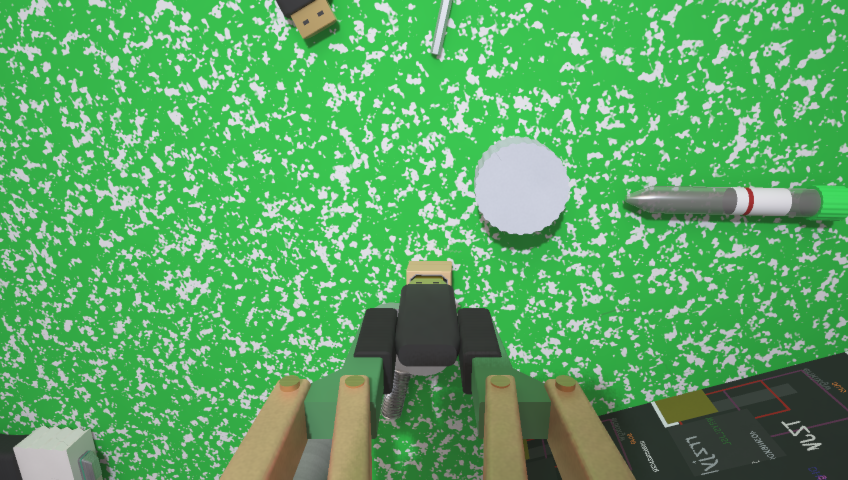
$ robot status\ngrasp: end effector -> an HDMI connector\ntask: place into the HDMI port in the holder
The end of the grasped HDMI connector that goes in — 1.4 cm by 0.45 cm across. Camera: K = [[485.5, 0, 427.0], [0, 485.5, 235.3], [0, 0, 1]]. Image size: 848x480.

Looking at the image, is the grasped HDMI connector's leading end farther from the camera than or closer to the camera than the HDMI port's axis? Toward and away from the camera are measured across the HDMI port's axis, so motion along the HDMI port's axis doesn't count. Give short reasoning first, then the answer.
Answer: Tip at (427, 283), HDMI port at (428, 281)
Gap along the axis ≈ 11.8 mm
Pushed straight in, it lands at (430, 272)
Its miss has a component of 9.0 px closer to the camera
Scale that way ≈ 2.32 px/mm
Offset = 9.0 / 2.32 = 3.9 mm
Answer: closer
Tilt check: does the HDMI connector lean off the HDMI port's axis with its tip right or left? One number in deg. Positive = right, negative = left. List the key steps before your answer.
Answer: Tip at (427, 283)
50 mm back along its center line: (427, 354)
If it were straight, that would be at (412, 354)
The difference has a component of 14.7 px right
At about 3.63 px/mm, that's 14.7 / 3.63 = 4.0 mm
Its tail end leans asin(4.0 / 50) = 5° that way, so its tip points left
Answer: -5
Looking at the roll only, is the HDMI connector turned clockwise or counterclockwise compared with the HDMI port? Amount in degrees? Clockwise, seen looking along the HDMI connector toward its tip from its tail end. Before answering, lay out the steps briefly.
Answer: Across its tip, its midline runs from (408, 283) to (446, 283)
Matched to the HDMI port, that would run from (408, 284) to (446, 283)
So it's rolled about 1° clockwise
Answer: clockwise, 1 degree
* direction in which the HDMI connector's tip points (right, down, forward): [0.00, -0.30, 0.96]
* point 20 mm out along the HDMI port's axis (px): (424, 302)
